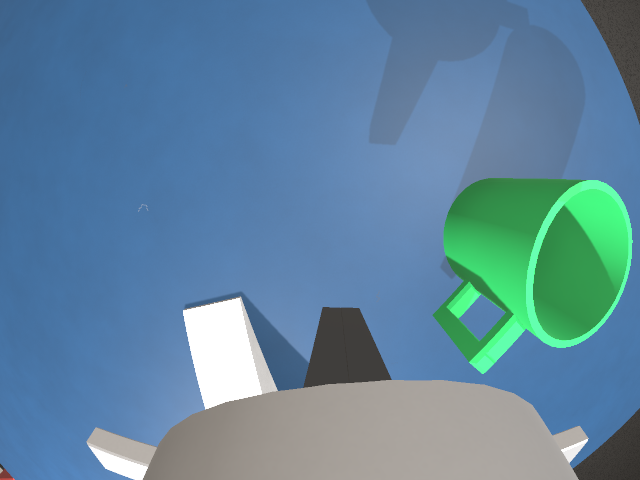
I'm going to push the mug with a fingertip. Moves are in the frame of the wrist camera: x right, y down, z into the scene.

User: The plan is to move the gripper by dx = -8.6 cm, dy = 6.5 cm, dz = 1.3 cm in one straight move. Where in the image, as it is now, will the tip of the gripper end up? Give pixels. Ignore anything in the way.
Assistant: (172, 417)

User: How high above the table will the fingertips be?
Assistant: 6.2 cm

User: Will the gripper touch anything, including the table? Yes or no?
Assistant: No
